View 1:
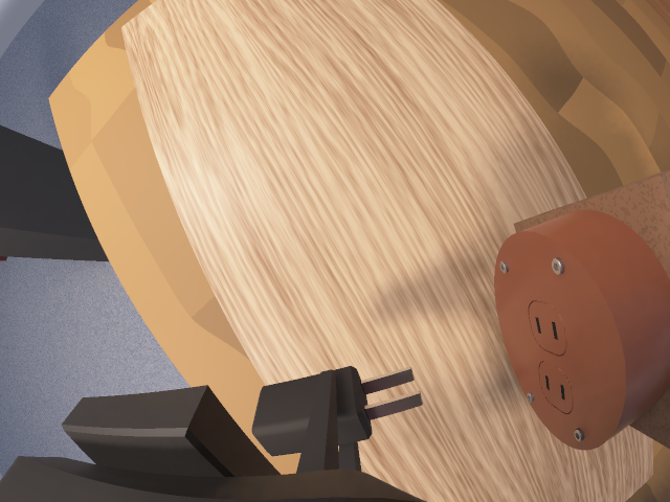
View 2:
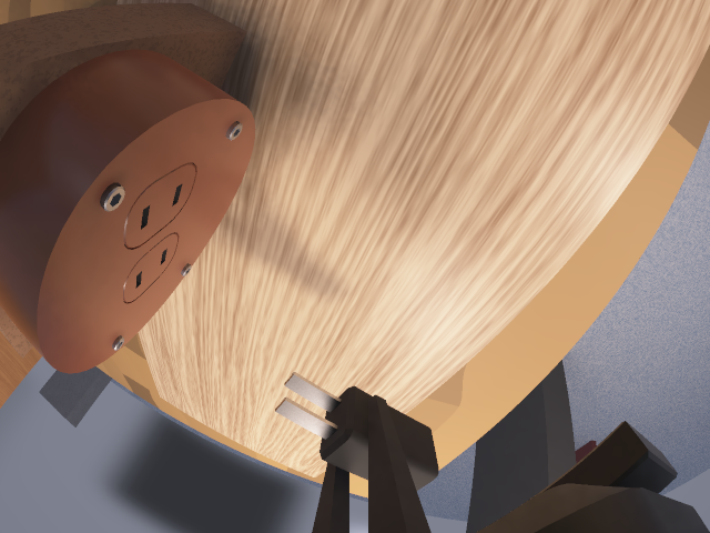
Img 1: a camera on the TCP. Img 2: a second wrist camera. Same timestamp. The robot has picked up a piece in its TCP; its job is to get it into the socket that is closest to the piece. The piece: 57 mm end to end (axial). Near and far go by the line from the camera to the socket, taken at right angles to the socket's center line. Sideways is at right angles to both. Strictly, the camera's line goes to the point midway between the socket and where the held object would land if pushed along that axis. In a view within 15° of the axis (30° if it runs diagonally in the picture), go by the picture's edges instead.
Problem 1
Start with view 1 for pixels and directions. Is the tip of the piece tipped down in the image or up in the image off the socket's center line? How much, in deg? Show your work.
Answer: Tip at (417, 384)
50 mm back along its center line: (281, 418)
If it were straight, that would be at (281, 418)
The difference has a component of 0.0 px up in the image
At about 2.64 px/mm, that's 0.0 / 2.64 = 0.0 mm
Its tail end leans asin(0.0 / 50) = 0° that way
Answer: 0°
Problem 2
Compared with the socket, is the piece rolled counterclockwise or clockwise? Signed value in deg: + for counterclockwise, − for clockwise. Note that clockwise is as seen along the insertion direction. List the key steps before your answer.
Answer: Across its tip, its midline runs from (412, 371) to (422, 398)
Matched to the socket, that would run from (414, 377) to (420, 392)
So it's rolled about 23° clockwise
Answer: -23
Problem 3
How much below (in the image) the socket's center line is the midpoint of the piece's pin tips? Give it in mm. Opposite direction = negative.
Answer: +1.6
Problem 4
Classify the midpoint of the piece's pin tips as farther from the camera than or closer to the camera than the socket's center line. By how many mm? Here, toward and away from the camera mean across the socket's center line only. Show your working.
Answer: View 1: tip at (417, 384), socket at (546, 328)
View 2: tip at (284, 390), socket at (151, 268)
Let g be the gap along the axis, d the offset away from view 1's camera, and s the offset downward in view 1
s ≈ 1.6 mm
In view 1 it looks 46.7 mm out along the axis: 0.88 g + 0.47 d = 46.7
In view 2 it looks 6.7 mm across the axis (down is positive): -0.99 d - 0.12 s = 6.7
Solving: g = 56.8 mm, d = -7.0 mm
Answer: 7.0 mm closer
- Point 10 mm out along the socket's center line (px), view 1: (526, 337)
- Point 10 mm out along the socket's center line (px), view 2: (174, 286)
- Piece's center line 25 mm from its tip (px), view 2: (350, 427)
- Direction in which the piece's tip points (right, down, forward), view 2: [-0.80, -0.58, -0.15]
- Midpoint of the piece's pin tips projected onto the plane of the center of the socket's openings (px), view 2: (137, 283)
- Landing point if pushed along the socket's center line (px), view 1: (555, 328)
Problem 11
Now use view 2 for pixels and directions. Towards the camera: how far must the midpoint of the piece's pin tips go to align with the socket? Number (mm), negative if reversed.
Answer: -2.2
